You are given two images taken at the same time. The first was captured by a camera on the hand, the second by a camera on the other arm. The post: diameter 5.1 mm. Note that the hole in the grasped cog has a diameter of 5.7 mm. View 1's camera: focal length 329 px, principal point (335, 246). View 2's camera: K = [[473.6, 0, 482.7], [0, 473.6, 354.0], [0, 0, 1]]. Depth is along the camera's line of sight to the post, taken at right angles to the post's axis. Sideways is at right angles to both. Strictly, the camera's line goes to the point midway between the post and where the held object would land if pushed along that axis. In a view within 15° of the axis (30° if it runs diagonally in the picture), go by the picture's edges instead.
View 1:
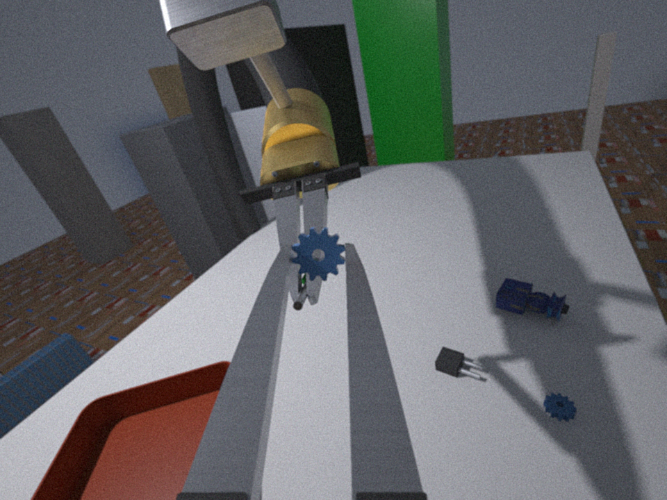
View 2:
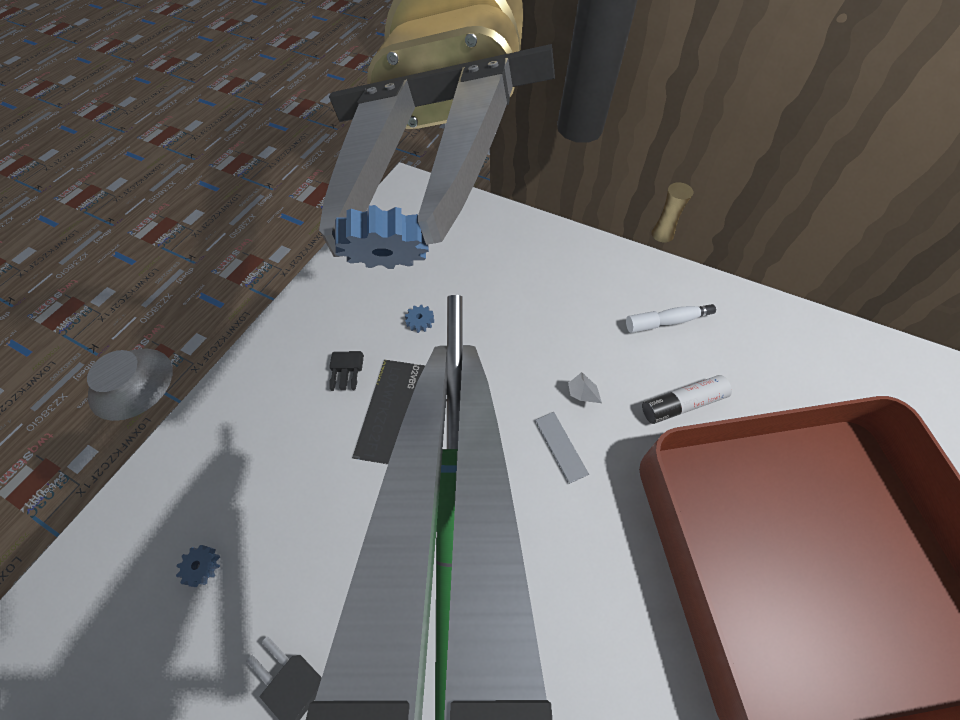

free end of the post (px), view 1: (297, 305)
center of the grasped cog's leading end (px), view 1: (319, 252)
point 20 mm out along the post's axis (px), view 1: (290, 321)
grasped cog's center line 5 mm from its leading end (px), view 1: (318, 254)
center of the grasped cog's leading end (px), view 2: (382, 252)
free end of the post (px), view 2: (455, 297)
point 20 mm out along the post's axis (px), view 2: (455, 238)
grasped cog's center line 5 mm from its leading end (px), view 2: (382, 235)
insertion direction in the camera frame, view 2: [0.01, 0.98, -0.17]
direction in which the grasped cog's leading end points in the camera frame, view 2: [0.05, 0.98, -0.18]
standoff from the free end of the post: 5.1 mm
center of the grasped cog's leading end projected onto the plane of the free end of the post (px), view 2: (381, 270)
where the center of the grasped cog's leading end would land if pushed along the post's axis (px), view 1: (320, 250)
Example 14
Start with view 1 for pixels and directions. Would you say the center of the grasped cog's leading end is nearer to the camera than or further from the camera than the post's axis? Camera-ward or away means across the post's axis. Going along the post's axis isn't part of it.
nearer
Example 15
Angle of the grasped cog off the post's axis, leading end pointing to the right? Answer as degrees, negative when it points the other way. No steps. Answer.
-2
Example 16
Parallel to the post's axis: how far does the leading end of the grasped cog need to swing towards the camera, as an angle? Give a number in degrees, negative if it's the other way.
+1
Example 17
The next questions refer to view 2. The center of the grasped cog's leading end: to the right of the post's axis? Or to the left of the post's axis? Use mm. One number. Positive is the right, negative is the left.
-21.5
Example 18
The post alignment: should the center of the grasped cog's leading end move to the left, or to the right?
right
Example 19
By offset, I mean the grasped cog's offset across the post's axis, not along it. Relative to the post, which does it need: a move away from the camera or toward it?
away
